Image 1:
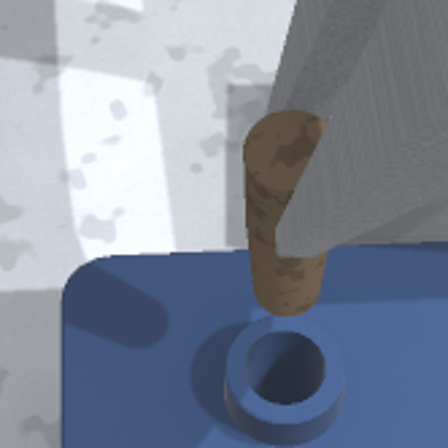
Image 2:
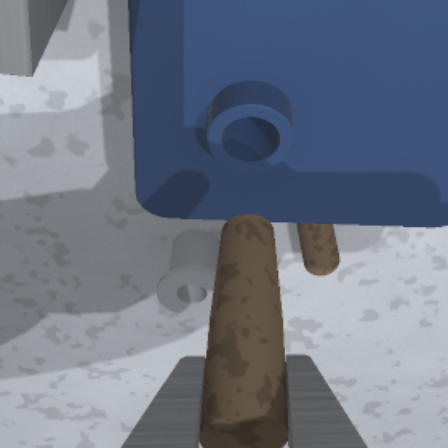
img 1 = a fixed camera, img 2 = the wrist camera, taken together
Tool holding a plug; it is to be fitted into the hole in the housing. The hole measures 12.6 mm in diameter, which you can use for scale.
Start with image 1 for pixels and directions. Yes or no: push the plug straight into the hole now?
Yes. It's lined up and straight, so slide it straight in.
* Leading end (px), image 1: (286, 287)
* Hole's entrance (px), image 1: (284, 367)
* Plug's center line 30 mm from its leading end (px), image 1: (291, 178)
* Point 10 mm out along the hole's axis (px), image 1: (285, 337)
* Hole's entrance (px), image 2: (250, 139)
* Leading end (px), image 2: (247, 232)
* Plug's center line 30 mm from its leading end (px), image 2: (245, 390)
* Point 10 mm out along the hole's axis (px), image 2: (250, 172)
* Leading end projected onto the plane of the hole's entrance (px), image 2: (249, 140)
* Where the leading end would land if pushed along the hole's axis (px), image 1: (283, 365)
